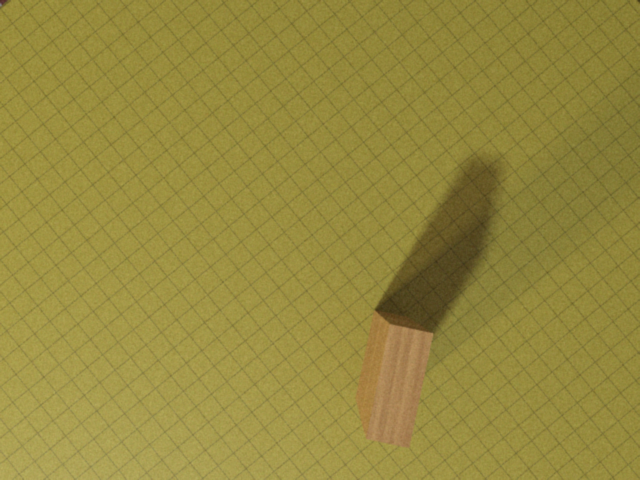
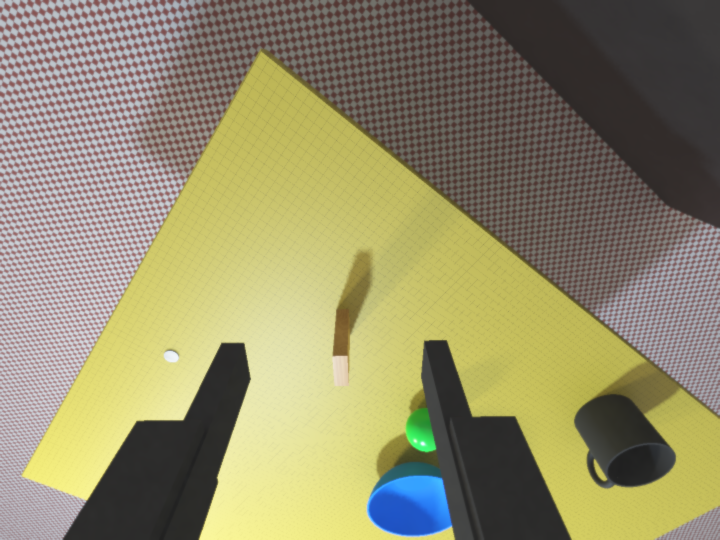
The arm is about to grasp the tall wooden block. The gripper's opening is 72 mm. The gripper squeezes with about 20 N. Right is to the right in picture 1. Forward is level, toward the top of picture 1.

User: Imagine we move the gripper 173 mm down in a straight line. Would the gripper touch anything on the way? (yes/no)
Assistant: no
